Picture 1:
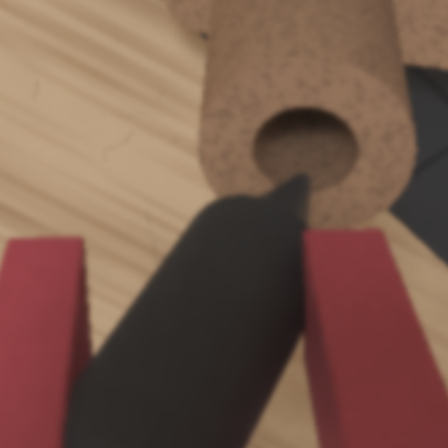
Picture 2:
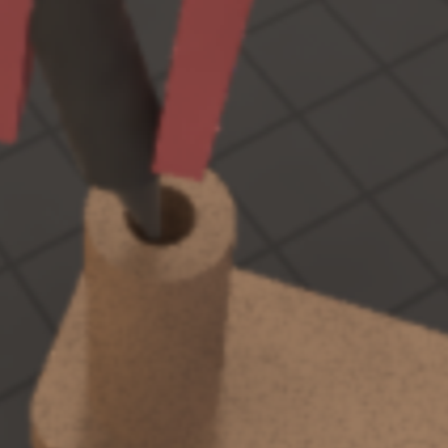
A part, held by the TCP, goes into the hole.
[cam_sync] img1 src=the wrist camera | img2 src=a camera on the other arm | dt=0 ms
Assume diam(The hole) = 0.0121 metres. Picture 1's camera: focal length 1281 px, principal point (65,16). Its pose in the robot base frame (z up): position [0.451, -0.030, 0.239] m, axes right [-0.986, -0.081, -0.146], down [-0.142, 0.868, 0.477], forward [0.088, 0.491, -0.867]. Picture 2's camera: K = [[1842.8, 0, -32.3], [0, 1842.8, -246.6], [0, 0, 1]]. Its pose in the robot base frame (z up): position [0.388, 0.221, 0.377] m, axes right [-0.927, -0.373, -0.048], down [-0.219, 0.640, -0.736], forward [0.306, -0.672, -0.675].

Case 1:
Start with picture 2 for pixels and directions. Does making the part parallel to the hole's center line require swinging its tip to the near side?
no

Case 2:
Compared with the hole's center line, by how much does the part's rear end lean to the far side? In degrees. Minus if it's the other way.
9

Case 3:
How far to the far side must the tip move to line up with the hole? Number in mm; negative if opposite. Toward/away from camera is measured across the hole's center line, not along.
3.9

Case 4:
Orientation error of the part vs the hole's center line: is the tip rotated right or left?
right

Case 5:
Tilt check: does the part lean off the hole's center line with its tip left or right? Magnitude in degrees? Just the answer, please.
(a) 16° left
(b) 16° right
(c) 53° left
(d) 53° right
b
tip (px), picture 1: (302,181)
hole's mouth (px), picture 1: (305,150)
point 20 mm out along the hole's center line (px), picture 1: (308,262)
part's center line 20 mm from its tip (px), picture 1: (248,269)
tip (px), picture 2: (154,233)
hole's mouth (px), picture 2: (160,215)
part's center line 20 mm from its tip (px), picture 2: (123,147)
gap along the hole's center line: 0.5 mm
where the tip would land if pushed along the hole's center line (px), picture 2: (154,235)
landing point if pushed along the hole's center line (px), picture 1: (302,178)
